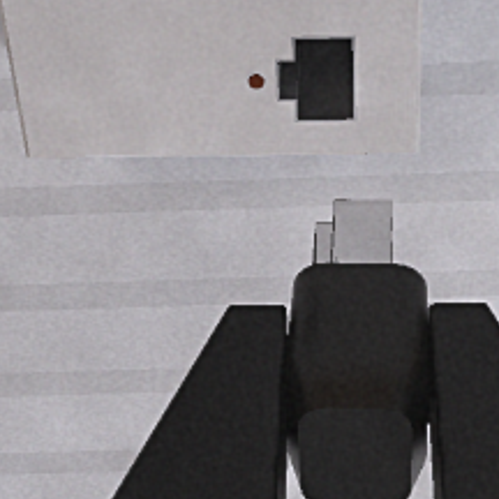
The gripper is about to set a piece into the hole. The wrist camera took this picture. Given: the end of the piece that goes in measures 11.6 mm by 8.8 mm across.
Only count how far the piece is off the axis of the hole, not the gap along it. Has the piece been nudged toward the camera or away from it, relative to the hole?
Away from it

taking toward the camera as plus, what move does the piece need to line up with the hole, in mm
+5.6 mm

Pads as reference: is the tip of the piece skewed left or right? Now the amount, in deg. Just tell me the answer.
right, 2°

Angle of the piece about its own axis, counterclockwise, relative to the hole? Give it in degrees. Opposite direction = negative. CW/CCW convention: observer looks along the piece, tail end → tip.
0

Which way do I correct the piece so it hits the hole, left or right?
left
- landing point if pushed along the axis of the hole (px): (361, 116)
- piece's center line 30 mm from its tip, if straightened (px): (367, 429)

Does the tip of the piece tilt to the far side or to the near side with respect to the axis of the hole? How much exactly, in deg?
far side, 1°

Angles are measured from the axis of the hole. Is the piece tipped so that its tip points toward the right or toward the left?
Its tip points toward the right.

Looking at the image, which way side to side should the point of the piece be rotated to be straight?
Left
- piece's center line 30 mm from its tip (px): (356, 424)
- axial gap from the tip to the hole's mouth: 24.7 mm
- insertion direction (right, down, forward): [0.01, -0.61, 0.79]
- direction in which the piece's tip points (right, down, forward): [0.04, -0.59, 0.80]
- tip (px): (363, 238)
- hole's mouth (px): (324, 79)
